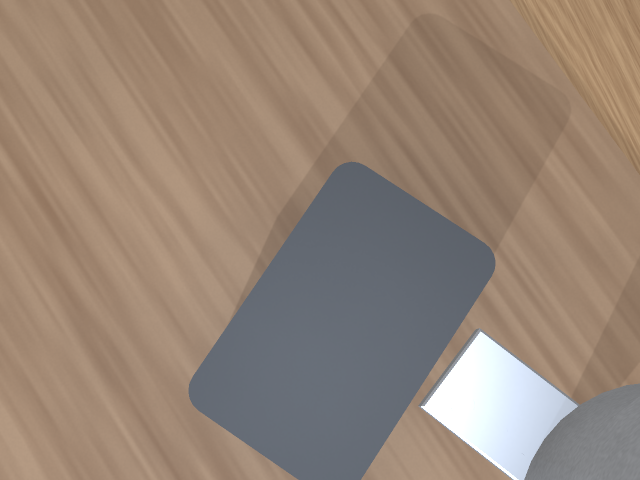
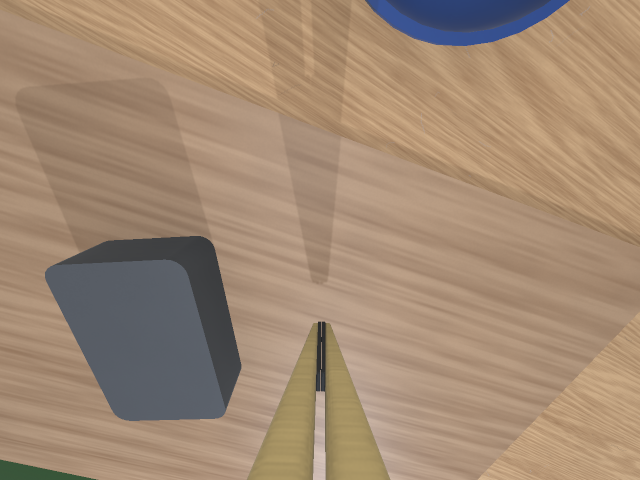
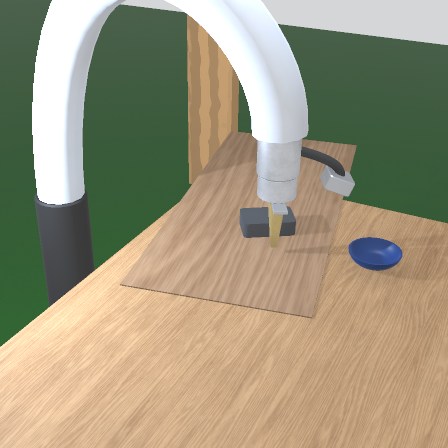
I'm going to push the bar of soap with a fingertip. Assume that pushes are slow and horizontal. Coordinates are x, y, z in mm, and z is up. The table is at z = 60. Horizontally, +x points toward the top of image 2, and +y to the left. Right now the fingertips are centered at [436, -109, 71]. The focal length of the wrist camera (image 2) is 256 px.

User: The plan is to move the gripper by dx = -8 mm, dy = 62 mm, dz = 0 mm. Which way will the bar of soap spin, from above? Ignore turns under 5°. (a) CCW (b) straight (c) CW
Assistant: c

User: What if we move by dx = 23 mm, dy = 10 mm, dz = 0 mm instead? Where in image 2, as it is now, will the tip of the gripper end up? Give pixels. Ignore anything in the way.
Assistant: [300, 287]

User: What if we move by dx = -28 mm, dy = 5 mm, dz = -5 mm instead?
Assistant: [311, 365]

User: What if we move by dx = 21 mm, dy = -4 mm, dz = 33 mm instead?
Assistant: [334, 346]

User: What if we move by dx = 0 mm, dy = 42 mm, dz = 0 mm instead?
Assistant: [234, 328]

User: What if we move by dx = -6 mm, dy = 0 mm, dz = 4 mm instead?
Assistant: [321, 346]
